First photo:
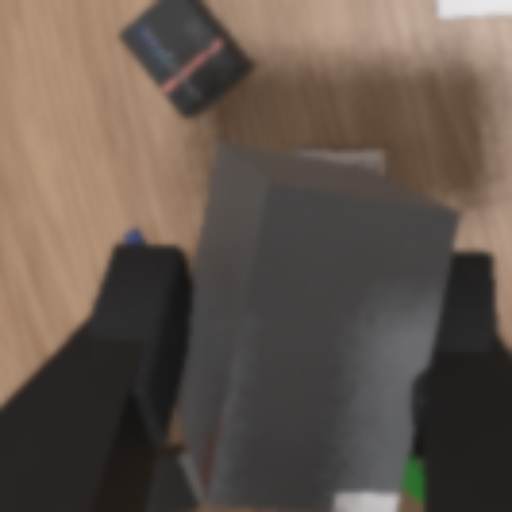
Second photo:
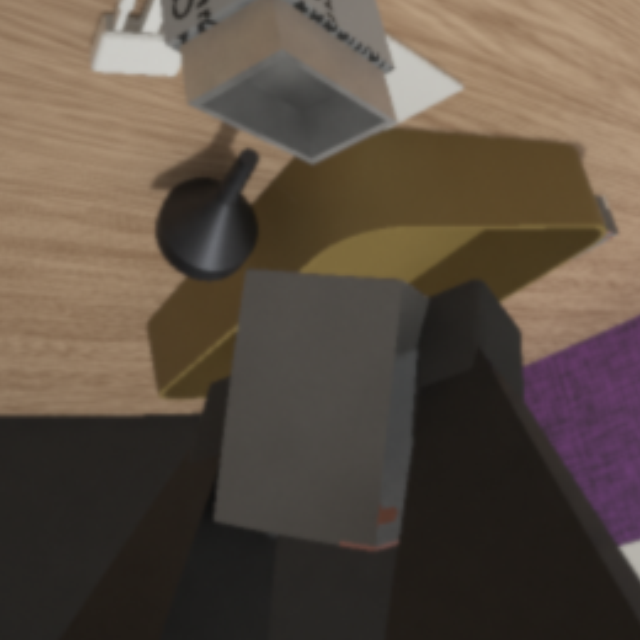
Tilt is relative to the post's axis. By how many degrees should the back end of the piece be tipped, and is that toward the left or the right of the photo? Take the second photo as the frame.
21°, toward the right.

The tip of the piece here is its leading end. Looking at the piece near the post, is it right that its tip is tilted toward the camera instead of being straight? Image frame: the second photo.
Yes

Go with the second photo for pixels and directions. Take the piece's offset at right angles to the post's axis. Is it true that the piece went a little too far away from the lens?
Yes

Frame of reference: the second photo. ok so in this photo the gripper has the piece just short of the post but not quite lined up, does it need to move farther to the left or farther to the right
farther to the left

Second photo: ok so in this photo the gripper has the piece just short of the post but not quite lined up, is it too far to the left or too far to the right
too far to the right

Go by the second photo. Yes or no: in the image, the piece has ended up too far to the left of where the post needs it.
No
